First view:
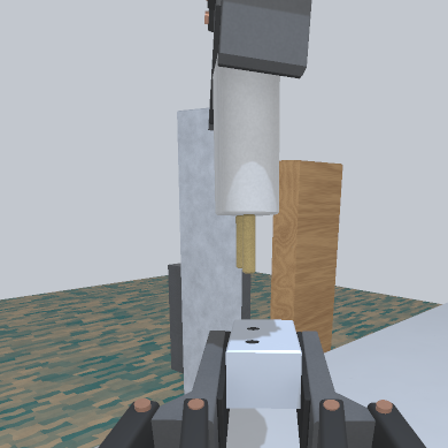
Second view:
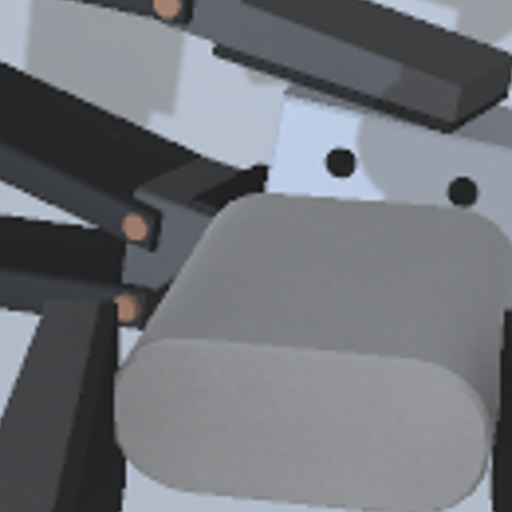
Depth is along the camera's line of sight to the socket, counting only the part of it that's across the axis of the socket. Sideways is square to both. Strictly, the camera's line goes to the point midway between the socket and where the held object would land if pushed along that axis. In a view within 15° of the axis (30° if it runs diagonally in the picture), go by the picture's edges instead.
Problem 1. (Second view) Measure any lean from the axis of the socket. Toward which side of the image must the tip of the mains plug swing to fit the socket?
Right
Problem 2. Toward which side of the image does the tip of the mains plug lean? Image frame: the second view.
Left
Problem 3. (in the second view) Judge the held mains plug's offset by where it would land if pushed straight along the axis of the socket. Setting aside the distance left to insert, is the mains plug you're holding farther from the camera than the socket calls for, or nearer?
Nearer
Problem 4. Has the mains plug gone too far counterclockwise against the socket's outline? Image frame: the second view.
Yes
